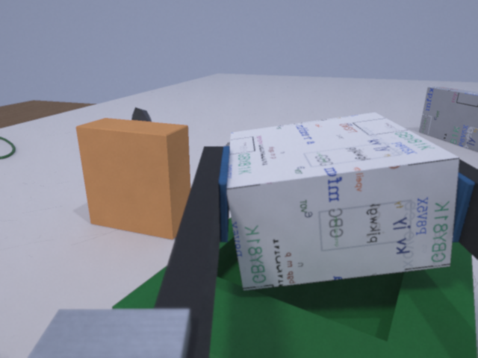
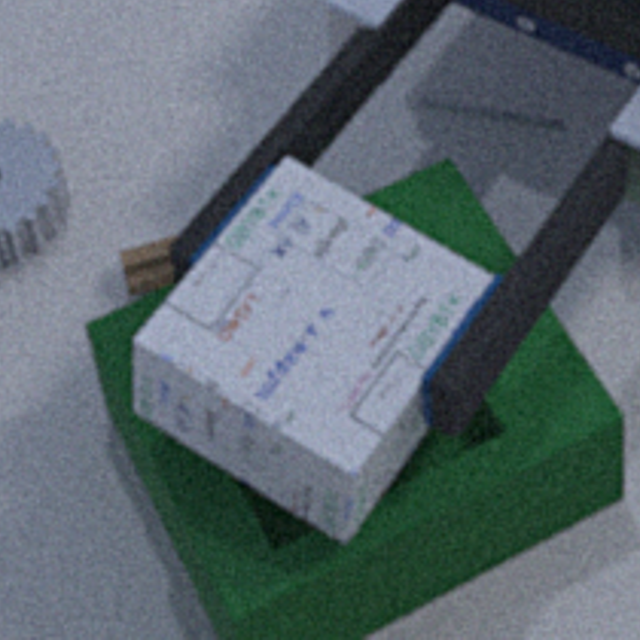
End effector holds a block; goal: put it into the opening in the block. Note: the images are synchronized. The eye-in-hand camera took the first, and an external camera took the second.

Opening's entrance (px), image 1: x=313, y=252
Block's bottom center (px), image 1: x=322, y=227
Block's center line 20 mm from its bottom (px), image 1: x=319, y=177
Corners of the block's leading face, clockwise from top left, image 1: x=241, y=203, x=375, y=186, x=449, y=266, x=243, y=290
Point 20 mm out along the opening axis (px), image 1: x=318, y=202
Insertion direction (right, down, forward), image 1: [-0.01, 0.93, 0.36]
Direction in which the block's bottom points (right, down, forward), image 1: [0.14, 0.92, 0.36]
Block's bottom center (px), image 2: x=312, y=380
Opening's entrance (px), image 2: x=336, y=393
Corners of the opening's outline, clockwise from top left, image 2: x=171, y=355, x=392, y=251, x=506, y=431, x=273, y=551
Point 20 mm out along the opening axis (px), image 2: x=329, y=345
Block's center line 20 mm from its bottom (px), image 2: x=316, y=337
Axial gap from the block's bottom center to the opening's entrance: 0.0079 m
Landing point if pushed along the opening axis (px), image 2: x=315, y=398
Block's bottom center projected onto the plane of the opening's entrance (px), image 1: x=320, y=246

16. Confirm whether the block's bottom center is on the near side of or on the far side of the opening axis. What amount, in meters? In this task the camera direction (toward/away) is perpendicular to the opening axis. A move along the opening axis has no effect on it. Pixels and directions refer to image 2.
Near side, 0.0005 m

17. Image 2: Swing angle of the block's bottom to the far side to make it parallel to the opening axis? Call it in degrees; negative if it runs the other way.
-6

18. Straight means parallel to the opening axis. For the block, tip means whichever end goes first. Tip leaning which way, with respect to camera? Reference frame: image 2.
Away from the camera.

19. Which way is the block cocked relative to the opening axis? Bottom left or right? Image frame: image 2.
Left

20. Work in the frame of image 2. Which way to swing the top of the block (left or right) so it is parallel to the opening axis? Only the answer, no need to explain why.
Left

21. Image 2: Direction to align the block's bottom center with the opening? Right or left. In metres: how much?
Right, 0.0052 m

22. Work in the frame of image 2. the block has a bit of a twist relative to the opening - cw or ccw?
ccw

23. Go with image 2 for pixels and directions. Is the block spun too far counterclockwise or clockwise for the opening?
Counterclockwise

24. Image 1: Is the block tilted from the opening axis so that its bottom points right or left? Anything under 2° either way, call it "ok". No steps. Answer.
Right

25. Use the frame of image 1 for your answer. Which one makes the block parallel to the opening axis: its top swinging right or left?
Right

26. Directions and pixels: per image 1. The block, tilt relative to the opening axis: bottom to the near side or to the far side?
Far side

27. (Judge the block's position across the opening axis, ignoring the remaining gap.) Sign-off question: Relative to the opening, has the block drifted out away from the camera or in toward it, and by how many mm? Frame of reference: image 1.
Out away from the camera, 4.7 mm

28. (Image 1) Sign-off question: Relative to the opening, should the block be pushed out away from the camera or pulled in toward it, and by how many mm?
In toward the camera, 4.7 mm
